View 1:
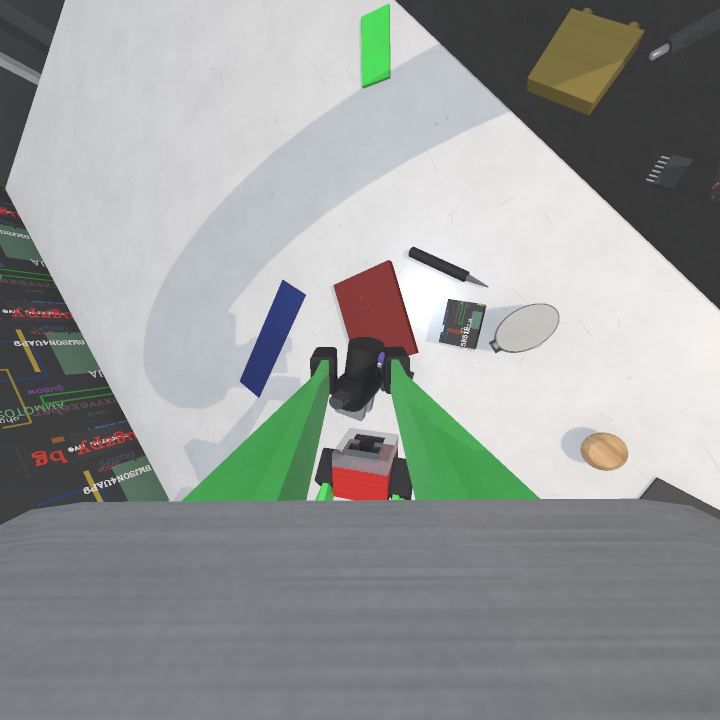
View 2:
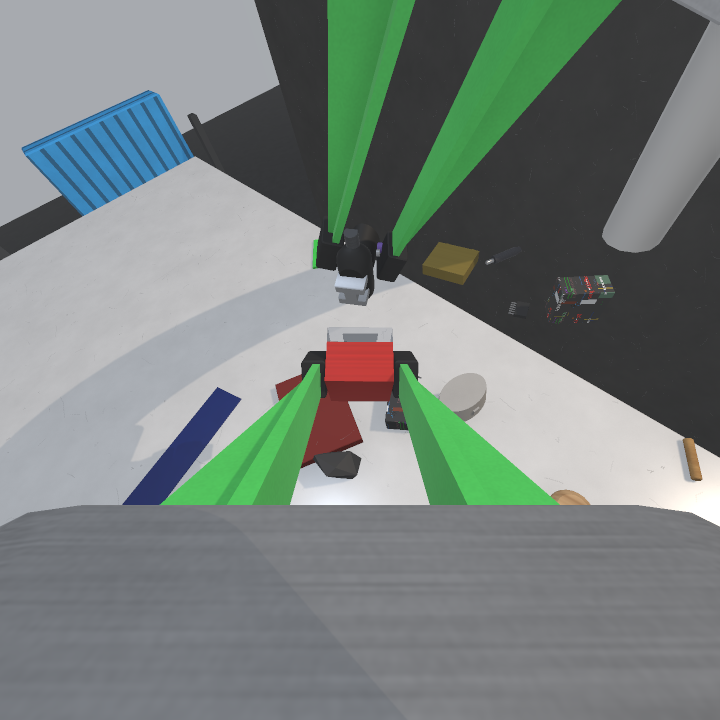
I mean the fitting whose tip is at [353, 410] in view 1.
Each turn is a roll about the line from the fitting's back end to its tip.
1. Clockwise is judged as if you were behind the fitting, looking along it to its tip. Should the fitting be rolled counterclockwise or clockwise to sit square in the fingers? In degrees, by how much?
counterclockwise, 23°
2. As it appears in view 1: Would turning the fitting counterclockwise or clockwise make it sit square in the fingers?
counterclockwise
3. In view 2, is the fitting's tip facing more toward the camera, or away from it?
toward
